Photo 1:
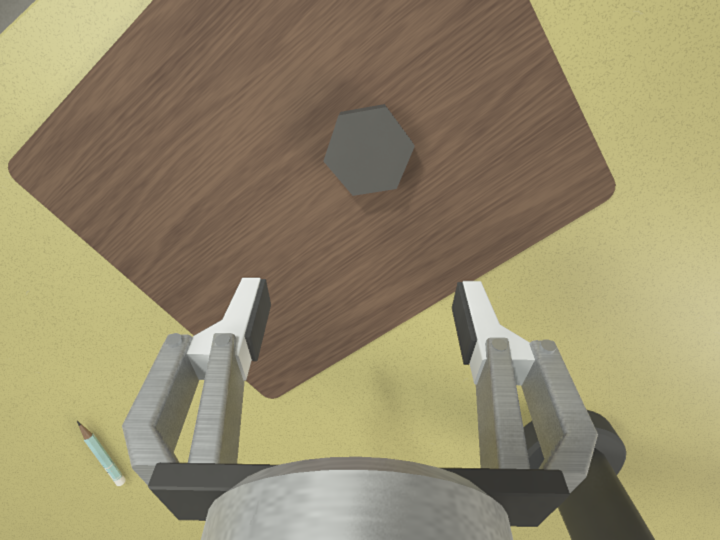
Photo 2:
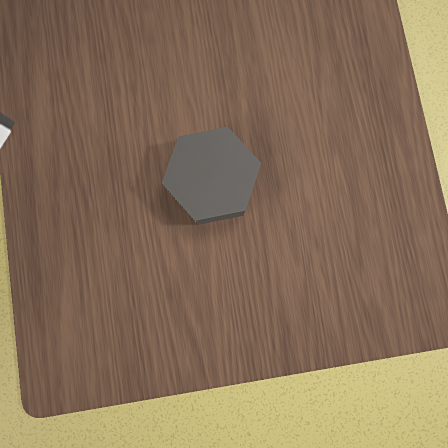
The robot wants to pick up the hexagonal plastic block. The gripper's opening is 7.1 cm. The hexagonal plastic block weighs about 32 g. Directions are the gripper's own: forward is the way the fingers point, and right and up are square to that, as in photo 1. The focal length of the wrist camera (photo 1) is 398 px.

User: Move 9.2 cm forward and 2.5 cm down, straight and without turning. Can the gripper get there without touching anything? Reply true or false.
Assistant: true

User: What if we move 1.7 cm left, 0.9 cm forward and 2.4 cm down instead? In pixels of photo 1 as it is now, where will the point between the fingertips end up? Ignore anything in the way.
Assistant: [323, 316]

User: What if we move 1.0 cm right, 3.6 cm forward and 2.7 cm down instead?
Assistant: [381, 280]

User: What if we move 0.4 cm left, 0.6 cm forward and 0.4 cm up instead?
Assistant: [350, 274]

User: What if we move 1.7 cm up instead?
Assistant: [361, 259]

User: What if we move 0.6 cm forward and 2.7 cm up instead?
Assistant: [362, 226]

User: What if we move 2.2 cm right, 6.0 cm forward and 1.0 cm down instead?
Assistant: [405, 223]
